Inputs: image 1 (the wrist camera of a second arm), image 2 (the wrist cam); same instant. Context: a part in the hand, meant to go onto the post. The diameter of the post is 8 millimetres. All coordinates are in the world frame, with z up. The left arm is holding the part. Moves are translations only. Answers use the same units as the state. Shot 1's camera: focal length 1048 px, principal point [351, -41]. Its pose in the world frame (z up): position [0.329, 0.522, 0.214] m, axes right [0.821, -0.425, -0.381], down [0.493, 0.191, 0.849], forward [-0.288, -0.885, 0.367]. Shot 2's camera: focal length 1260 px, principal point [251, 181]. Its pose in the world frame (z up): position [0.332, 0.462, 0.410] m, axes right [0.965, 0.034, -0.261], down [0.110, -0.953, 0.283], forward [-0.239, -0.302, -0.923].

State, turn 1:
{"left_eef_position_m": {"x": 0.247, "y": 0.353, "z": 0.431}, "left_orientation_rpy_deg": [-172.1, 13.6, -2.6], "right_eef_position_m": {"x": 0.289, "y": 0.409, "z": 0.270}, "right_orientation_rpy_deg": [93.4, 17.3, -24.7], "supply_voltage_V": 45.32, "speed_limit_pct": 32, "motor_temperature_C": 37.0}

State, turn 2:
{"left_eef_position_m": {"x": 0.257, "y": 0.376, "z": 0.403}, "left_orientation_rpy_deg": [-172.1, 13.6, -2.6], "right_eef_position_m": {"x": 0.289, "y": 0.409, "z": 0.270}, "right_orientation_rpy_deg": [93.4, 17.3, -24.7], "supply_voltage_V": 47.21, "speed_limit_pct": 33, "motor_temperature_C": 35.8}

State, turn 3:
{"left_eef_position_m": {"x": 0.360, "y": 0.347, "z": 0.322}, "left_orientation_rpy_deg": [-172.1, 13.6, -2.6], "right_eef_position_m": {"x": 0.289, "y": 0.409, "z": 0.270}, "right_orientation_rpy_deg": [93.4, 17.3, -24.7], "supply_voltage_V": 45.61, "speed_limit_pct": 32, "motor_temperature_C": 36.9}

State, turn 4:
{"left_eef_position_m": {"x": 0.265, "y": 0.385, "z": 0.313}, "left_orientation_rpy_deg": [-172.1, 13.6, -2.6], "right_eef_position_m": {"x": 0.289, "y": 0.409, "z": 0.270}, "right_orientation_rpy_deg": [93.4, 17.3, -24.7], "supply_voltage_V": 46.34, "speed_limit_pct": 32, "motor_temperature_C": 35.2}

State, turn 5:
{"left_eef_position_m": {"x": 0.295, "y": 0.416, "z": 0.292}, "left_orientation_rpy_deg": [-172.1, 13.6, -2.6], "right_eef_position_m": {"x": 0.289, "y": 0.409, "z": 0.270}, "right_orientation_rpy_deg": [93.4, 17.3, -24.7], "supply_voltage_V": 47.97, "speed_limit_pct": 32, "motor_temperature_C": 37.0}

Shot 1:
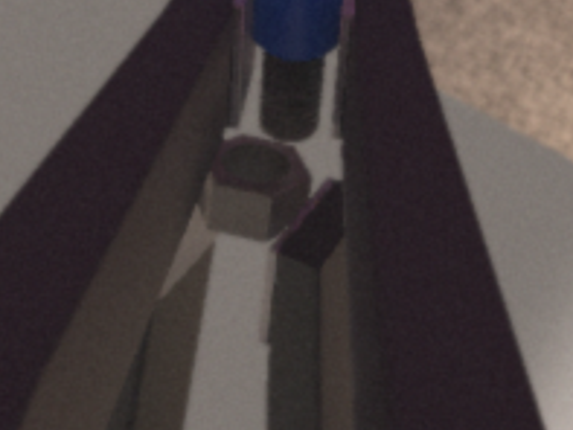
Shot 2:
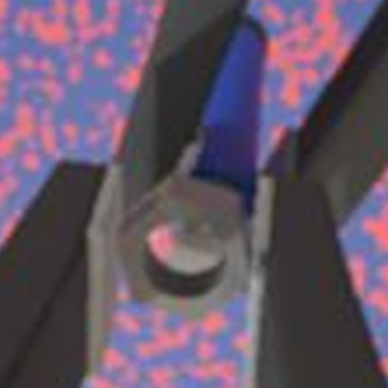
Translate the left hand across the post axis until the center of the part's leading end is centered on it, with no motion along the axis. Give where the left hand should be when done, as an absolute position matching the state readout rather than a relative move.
{"x": 0.296, "y": 0.411, "z": 0.291}
